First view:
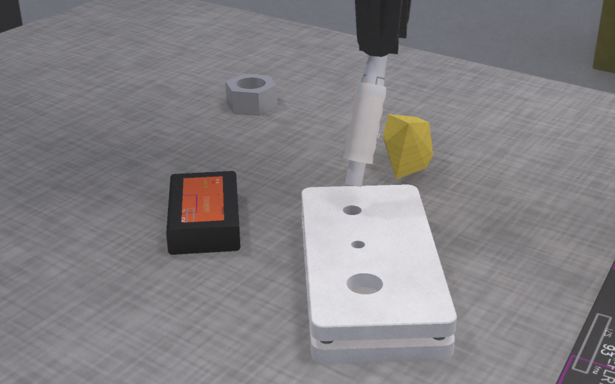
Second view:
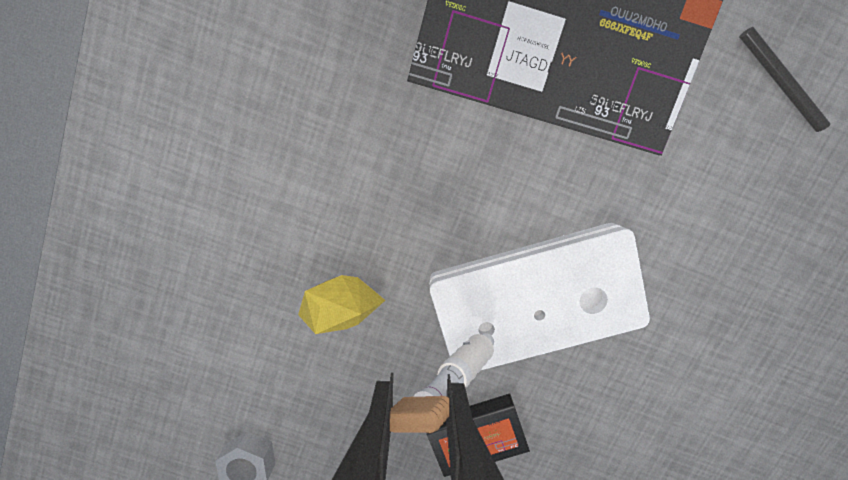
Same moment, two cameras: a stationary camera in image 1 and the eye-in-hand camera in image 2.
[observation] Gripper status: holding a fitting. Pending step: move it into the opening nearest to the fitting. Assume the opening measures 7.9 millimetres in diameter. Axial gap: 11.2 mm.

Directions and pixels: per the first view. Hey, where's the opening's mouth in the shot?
(352, 210)
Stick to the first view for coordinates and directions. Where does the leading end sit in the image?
(353, 185)
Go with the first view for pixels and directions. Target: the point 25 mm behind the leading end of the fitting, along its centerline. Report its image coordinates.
(364, 125)
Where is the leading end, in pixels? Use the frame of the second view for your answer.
(487, 340)
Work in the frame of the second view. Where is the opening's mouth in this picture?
(486, 329)
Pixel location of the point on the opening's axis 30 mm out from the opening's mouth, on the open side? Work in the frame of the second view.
(497, 360)
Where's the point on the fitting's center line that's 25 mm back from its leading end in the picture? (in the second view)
(467, 360)
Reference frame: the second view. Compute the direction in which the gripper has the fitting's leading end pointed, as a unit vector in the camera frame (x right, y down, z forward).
[0.45, -0.12, 0.89]
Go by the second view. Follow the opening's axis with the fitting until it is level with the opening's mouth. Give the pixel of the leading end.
(483, 329)
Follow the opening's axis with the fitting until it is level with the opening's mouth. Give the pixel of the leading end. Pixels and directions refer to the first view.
(352, 208)
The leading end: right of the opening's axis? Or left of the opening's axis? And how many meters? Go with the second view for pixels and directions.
0.0013 m left
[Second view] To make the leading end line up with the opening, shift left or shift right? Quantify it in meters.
0.0013 m right
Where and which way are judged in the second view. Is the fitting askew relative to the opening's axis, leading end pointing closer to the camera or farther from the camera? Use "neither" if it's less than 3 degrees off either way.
Farther
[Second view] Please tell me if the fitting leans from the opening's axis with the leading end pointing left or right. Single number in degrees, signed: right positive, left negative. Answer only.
+23
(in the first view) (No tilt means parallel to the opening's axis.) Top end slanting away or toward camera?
away
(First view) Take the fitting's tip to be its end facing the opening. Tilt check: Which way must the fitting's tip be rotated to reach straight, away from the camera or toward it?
The tip must be rotated 25° away from the camera.
